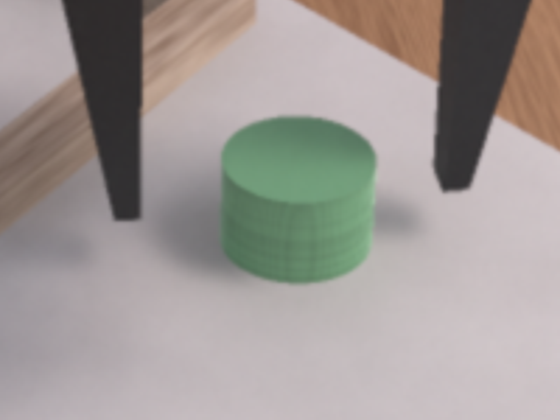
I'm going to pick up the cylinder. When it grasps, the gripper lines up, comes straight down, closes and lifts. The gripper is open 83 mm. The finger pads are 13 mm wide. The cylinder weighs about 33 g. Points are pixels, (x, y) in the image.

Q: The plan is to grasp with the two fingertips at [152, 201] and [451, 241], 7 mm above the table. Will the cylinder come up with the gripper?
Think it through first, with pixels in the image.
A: Way in: clear.
The fingers overlap it by 19 mm from their tips.
Width at the pads: 41 mm
Once gripped, the pads press on it head-on.
Weight: about 33 g
Center of mass: [297, 198], 2 mm horizontally from the middle of where it's gripped
The pads can hold that.
Answer: Yes
